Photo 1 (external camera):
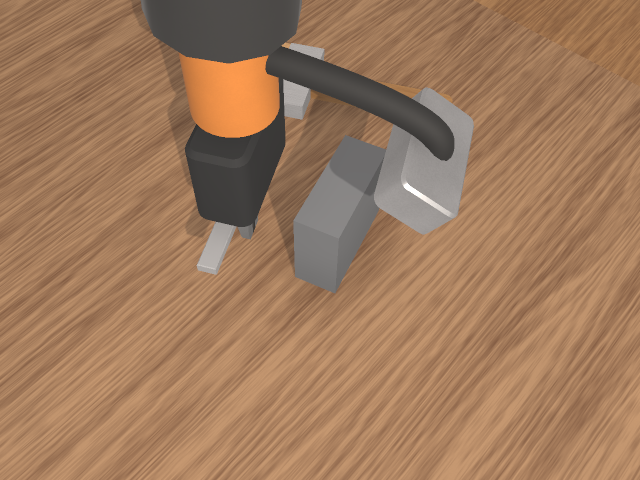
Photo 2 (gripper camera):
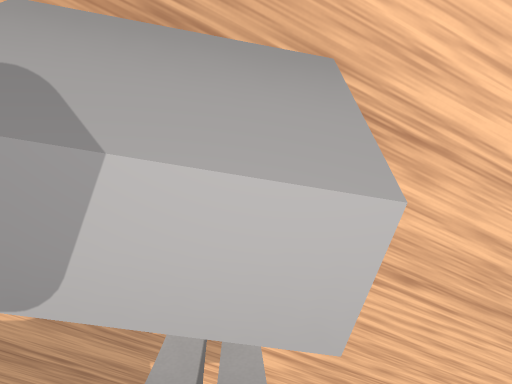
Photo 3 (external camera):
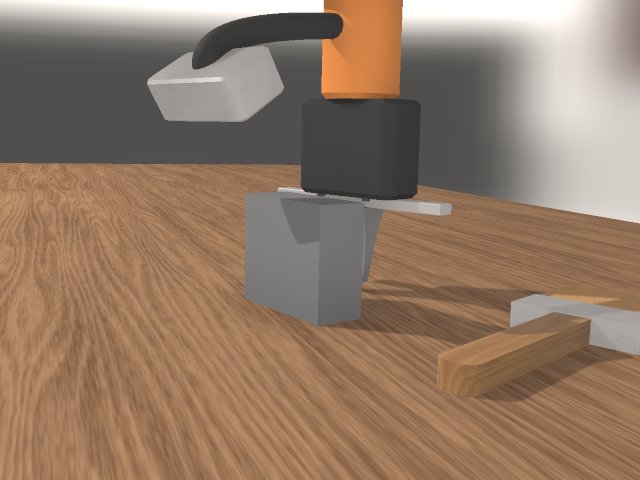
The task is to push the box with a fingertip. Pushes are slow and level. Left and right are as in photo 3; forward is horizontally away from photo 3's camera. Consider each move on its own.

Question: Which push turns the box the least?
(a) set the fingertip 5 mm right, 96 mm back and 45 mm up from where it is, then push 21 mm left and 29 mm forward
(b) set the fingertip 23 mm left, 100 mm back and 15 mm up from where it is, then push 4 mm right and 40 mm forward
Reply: (a)

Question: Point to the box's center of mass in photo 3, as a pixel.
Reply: [300, 253]

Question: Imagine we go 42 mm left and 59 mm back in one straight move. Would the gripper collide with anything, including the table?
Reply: Yes.

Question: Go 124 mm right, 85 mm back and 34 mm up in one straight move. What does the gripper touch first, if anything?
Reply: Nothing
